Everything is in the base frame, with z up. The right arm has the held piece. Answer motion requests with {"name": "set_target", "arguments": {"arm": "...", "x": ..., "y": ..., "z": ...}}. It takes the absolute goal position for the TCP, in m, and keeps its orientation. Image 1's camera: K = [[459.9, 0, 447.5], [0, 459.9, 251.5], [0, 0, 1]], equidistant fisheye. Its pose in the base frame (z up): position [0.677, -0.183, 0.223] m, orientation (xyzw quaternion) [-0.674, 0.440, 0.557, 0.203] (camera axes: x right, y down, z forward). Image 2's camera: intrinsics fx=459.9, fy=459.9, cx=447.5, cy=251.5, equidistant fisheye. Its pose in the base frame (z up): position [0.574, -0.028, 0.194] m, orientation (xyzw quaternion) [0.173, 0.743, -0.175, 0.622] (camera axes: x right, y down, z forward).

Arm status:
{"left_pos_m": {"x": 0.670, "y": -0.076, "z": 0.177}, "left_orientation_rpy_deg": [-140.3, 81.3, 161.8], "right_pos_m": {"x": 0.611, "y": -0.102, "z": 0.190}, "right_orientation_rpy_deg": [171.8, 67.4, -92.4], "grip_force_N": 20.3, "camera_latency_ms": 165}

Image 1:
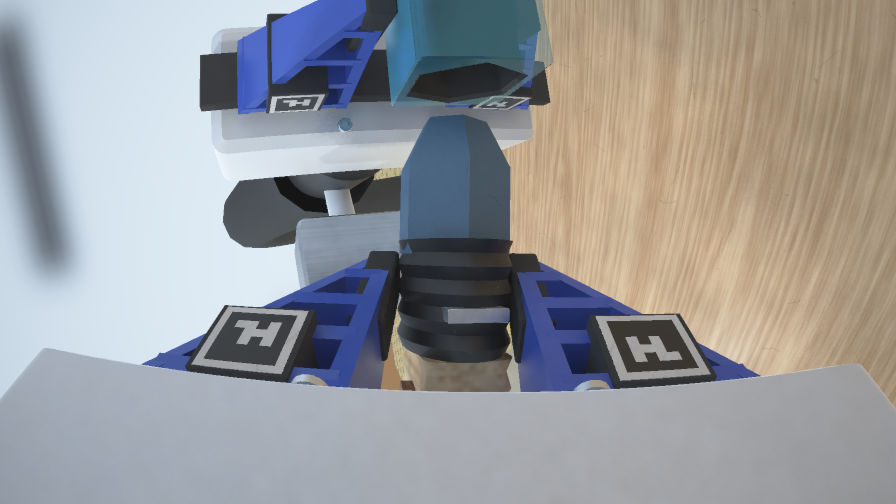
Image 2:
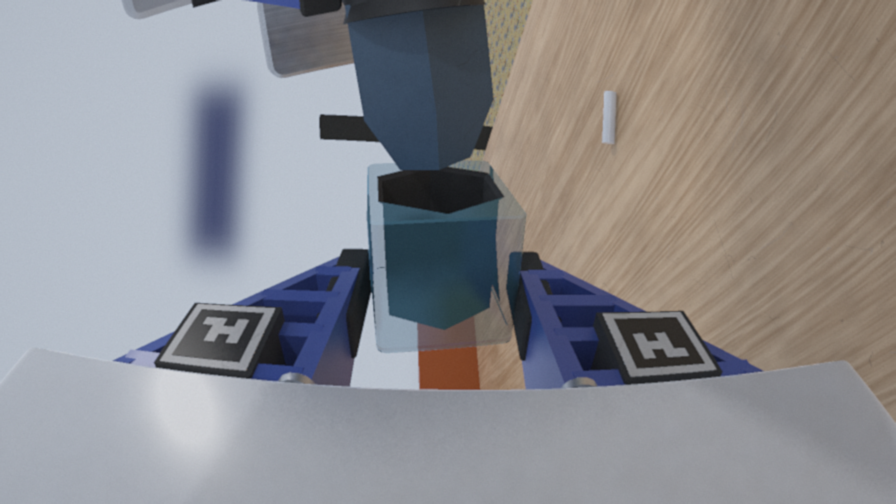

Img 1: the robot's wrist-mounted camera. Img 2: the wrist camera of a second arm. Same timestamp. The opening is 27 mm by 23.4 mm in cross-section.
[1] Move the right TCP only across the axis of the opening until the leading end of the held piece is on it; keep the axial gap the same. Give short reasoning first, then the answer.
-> Now at {"x": 0.611, "y": -0.102, "z": 0.190}
Move by {"x": 0.003, "y": -0.005, "z": -0.002}
x: 0.611 + 0.003 = 0.614
y: -0.102 - 0.005 = -0.107
z: 0.190 - 0.002 = 0.188
So: {"name": "set_target", "arguments": {"arm": "right", "x": 0.614, "y": -0.107, "z": 0.188}}
